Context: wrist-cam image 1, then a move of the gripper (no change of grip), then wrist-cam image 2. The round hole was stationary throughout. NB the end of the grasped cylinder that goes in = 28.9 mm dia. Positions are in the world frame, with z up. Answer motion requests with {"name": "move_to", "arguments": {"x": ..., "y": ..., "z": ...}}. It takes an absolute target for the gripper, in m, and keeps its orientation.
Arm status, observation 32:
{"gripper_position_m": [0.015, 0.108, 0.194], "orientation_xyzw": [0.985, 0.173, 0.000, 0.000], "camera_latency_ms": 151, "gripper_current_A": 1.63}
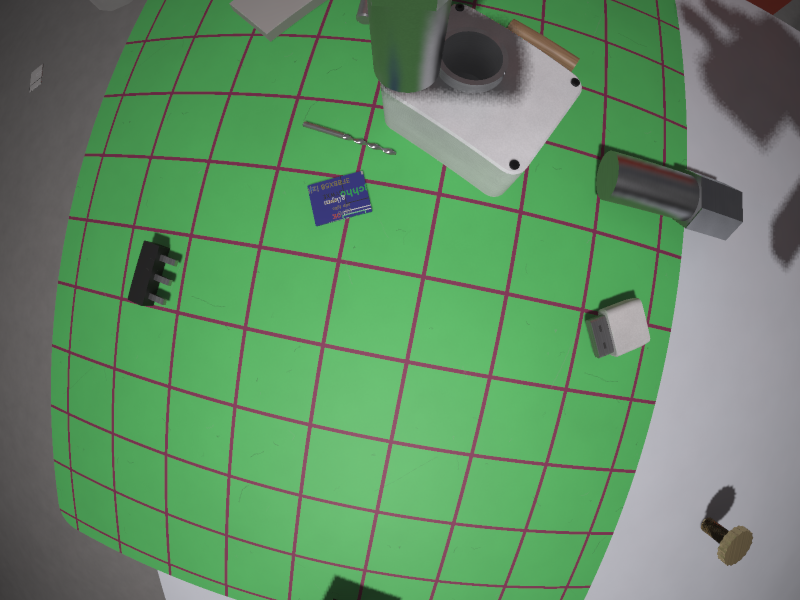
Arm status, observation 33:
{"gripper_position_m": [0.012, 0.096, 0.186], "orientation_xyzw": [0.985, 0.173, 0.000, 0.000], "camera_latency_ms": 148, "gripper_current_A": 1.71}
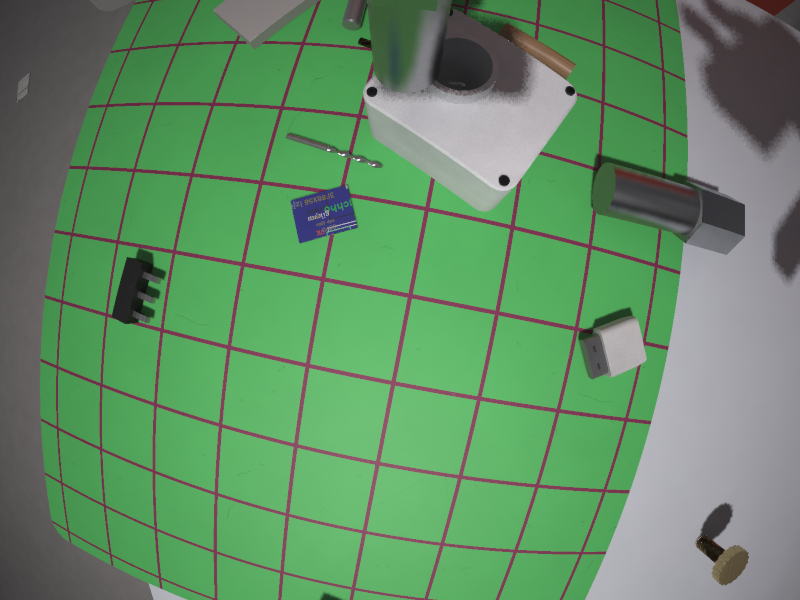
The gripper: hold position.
{"name": "move_to", "arguments": {"x": 0.012, "y": 0.096, "z": 0.186}}
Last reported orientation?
[0.985, 0.173, 0.000, 0.000]
